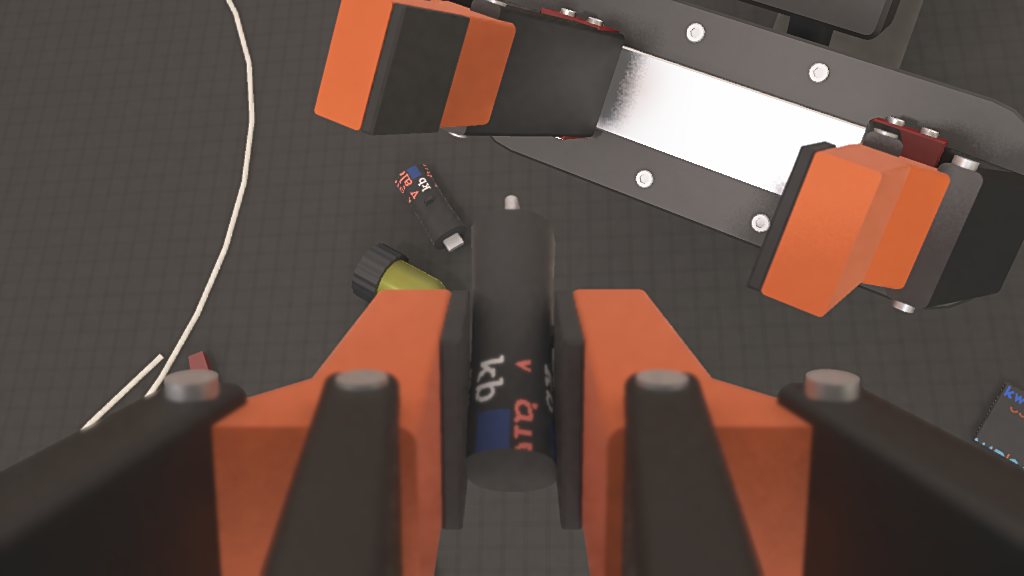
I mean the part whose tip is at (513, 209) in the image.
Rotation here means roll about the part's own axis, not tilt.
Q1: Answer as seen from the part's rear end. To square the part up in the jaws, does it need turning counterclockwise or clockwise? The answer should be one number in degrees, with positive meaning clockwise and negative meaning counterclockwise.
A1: 8
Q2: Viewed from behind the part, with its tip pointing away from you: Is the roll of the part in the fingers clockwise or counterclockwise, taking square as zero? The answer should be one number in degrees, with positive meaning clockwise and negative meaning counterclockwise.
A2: -8
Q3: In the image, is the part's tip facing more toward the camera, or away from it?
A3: Away
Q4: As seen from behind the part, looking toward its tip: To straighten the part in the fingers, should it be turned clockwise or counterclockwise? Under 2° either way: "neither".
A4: Clockwise
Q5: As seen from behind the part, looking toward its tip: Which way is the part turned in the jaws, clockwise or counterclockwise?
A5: Counterclockwise
